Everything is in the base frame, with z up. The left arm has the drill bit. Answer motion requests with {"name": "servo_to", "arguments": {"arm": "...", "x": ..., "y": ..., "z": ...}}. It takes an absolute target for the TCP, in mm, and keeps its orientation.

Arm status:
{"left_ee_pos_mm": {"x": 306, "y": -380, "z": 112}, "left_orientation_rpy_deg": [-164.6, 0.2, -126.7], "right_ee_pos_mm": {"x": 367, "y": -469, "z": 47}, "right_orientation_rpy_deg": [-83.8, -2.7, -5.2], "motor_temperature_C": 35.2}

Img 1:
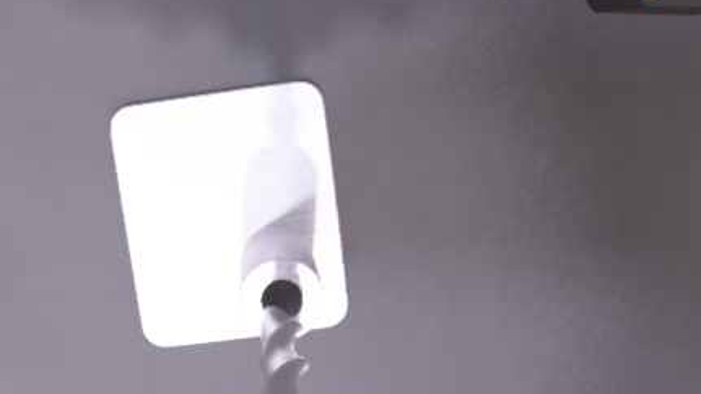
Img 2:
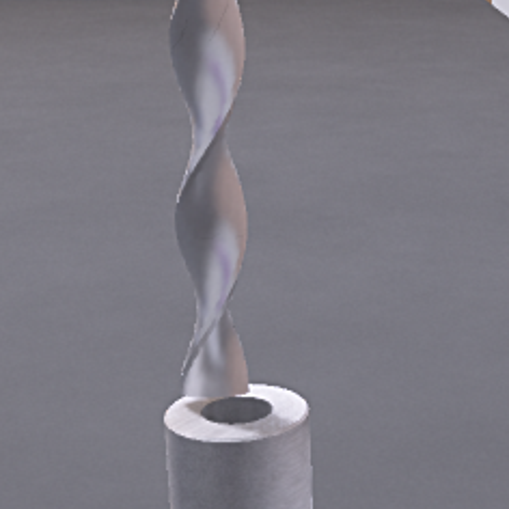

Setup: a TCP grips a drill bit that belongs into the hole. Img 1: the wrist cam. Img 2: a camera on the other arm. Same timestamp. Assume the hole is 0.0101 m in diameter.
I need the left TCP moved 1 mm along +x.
{"name": "servo_to", "arguments": {"arm": "left", "x": 307, "y": -380, "z": 112}}
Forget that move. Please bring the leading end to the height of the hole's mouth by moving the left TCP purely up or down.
{"name": "servo_to", "arguments": {"arm": "left", "x": 306, "y": -380, "z": 111}}
